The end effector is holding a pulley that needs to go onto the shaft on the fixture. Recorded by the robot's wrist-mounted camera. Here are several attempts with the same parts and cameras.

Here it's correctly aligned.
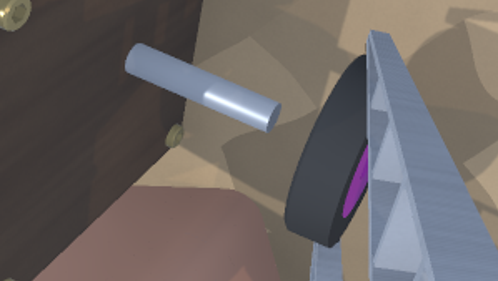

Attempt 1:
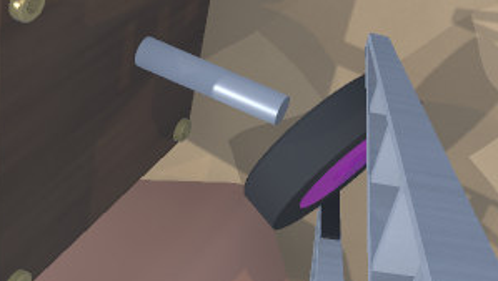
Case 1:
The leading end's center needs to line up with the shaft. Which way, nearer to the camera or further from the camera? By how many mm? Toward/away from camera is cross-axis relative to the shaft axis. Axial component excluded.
Further, 1 mm
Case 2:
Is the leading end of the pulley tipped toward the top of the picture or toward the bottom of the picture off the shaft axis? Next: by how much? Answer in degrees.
Up, 25°
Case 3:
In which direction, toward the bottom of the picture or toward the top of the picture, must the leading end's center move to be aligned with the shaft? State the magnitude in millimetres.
Up, 1 mm
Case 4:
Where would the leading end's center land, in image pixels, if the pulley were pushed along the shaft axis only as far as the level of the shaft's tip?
[279, 113]

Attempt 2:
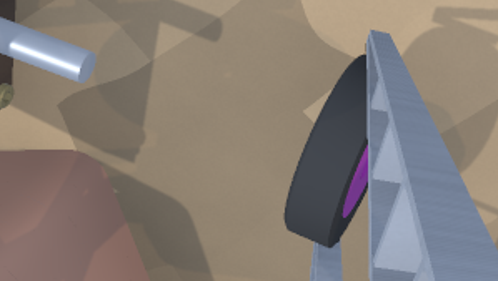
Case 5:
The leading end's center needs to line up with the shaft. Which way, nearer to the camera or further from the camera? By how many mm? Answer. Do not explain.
Nearer, 1 mm
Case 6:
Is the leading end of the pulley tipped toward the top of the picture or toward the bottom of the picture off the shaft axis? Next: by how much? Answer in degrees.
Up, 3°
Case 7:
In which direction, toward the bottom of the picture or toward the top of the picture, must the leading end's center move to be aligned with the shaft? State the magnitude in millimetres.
Down, 3 mm
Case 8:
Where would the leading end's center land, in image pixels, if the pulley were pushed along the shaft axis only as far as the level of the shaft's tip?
[95, 53]

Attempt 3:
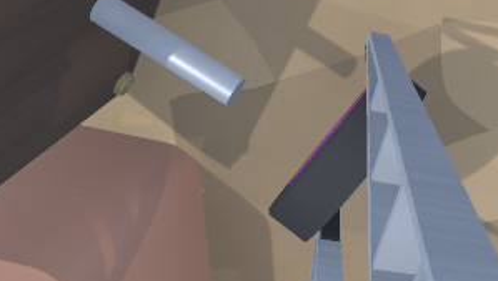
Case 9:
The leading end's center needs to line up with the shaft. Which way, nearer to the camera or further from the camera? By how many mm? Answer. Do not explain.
Further, 1 mm
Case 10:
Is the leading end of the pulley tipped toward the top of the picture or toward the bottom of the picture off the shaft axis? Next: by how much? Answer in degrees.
Up, 6°
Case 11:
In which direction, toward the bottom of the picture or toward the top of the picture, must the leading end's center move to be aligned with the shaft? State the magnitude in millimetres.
Down, 3 mm
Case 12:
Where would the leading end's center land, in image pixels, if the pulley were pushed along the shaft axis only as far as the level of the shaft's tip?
[242, 81]

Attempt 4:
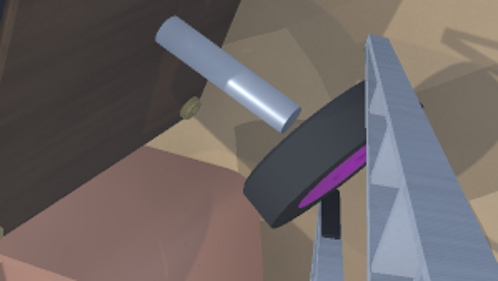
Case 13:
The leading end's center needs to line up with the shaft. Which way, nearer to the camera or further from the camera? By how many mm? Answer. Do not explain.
Nearer, 3 mm
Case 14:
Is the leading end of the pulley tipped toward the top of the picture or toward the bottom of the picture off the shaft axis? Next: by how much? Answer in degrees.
Up, 14°
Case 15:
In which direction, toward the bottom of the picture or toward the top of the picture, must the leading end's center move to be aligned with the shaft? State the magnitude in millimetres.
Down, 2 mm
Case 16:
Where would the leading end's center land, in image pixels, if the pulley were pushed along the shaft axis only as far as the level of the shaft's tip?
[298, 115]

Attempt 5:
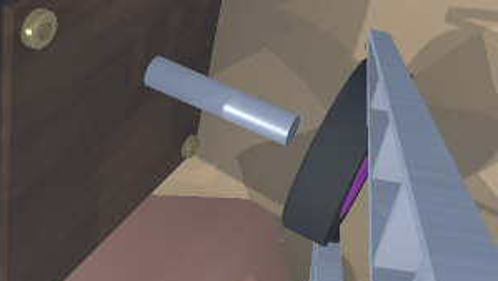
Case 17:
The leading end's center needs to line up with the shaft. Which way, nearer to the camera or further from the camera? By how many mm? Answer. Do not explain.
Further, 1 mm
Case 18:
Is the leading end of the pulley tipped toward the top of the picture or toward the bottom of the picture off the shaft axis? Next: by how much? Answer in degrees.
Up, 3°
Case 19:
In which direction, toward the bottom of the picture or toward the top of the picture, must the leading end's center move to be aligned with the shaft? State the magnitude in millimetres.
Down, 1 mm
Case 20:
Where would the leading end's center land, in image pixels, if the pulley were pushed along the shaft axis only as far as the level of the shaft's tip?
[294, 124]

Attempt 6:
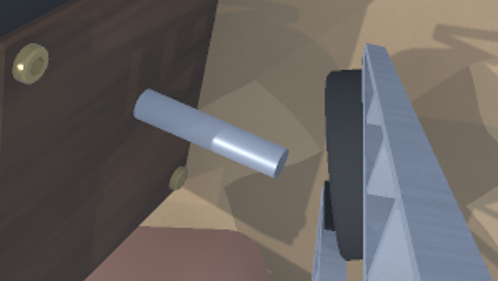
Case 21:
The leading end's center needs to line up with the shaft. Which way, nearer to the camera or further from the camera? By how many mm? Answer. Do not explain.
Nearer, 1 mm
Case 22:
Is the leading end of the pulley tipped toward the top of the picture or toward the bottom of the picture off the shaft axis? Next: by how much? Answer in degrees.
Down, 28°
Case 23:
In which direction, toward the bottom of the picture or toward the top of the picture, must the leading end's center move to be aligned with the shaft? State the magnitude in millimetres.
Down, 4 mm
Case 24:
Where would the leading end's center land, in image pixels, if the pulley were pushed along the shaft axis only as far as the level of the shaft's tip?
[290, 146]

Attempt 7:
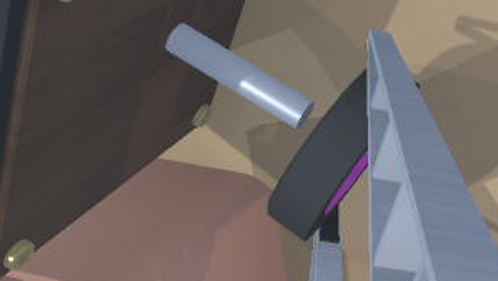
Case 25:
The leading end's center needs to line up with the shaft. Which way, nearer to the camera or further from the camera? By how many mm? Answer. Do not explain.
Further, 1 mm
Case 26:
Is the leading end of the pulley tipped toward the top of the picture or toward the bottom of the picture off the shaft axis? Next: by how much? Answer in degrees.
Up, 5°
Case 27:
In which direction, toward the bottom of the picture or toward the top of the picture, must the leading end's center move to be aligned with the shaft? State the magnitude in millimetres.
Up, 1 mm
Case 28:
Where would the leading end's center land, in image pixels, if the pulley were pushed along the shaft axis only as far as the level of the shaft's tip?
[301, 120]
